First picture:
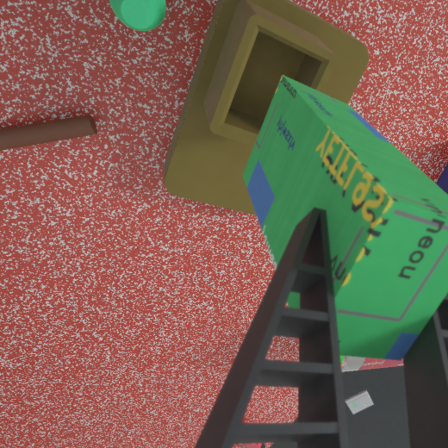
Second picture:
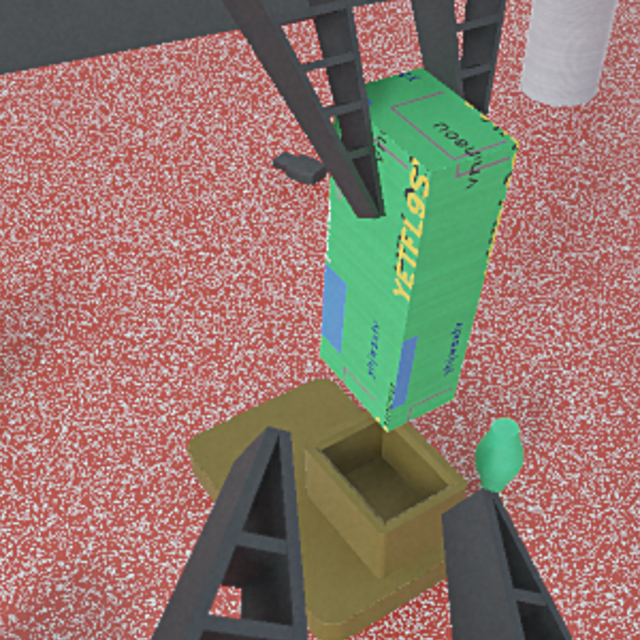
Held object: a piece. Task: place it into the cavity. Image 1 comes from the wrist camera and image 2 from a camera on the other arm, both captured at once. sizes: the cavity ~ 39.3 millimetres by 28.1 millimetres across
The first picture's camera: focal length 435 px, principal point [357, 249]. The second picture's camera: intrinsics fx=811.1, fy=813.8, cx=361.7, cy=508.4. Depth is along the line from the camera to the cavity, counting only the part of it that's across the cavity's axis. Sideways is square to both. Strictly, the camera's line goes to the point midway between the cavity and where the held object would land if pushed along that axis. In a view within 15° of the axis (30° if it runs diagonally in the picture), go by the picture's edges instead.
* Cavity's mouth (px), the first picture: [273, 94]
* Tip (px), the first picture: [295, 140]
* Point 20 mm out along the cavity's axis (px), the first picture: [284, 113]
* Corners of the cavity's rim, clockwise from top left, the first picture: [259, 32], [323, 63], [285, 145], [224, 124]
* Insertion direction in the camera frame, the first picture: [-0.34, -0.62, 0.71]
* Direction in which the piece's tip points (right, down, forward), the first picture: [-0.35, -0.55, 0.76]
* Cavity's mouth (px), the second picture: [384, 463]
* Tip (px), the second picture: [385, 377]
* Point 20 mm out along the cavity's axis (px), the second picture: [386, 424]
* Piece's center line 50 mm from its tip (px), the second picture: [406, 244]
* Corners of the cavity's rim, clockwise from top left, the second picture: [320, 446], [383, 414], [450, 481], [385, 518]
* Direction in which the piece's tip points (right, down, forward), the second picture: [-0.08, 0.57, 0.81]
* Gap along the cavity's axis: 40.0 mm
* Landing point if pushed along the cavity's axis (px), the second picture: [381, 461]
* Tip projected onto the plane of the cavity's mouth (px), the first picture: [272, 97]
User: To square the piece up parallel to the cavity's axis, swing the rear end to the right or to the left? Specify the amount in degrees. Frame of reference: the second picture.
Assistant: Left, 4°
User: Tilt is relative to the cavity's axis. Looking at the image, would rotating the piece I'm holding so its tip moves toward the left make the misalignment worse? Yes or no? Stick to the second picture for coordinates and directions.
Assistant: Yes
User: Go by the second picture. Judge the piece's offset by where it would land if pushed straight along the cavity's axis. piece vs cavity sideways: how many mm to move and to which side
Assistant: 1.0 mm, right
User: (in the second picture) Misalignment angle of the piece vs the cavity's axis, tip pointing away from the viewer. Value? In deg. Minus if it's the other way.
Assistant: 2
